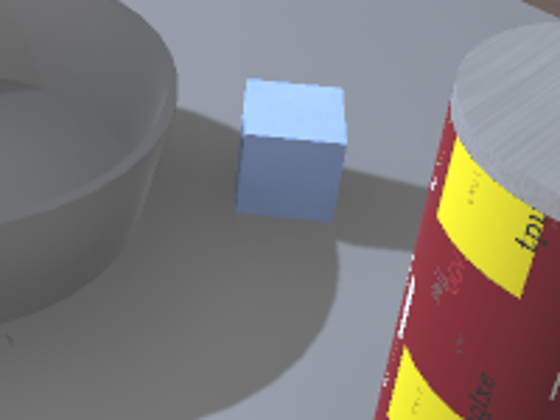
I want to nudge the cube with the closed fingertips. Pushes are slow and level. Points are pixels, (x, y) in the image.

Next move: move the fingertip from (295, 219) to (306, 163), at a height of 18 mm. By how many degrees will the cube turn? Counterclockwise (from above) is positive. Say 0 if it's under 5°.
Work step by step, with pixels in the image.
In the image, it goes mostly up.
The center of mass is at (289, 149). Projected to the push's height, it's at (290, 143).
The push's line passes right of the center of mass.
Pushing up, right of the center of mass, turns it counterclockwise.
Answer: 19
